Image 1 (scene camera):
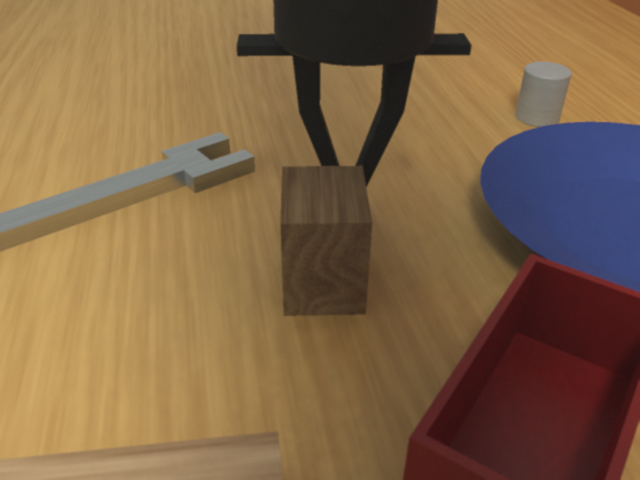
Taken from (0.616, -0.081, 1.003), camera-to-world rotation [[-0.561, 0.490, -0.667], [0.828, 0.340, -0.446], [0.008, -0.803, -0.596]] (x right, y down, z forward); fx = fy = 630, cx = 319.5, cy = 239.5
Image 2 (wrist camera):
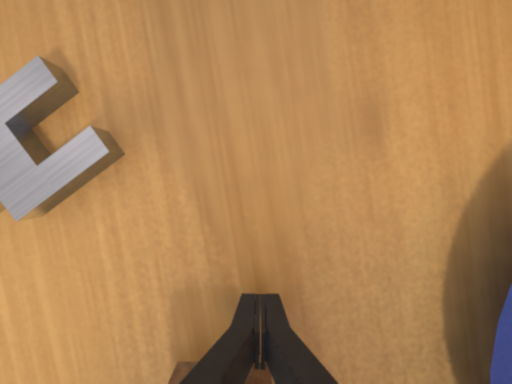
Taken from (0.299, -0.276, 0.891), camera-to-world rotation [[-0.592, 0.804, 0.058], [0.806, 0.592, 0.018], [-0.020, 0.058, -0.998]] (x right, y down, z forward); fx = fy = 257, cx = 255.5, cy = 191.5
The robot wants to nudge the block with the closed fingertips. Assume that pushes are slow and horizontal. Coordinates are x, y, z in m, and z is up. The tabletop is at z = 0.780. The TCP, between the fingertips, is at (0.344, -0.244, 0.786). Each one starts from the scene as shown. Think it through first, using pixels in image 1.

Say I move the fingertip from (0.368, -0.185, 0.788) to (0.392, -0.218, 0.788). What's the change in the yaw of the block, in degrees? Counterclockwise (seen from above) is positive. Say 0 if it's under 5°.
Center of mass: (323, 239)
Path: (413, 269) to (338, 271)
The line of the push goes through the center of mass.
That leaves almost no lever to turn it.
Answer: 0

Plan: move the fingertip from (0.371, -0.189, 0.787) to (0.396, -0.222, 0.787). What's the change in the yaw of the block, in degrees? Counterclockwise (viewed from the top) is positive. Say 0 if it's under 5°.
Center of mass: (323, 239)
Path: (405, 271) to (328, 272)
The line of the push goes through the center of mass.
That leaves almost no lever to turn it.
Answer: 0

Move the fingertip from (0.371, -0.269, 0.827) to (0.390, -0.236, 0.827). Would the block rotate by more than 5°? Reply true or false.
Center of mass: (323, 239)
Path: (284, 163) to (313, 197)
The line of the push goes through the center of mass.
That leaves almost no lever to turn it.
Answer: false
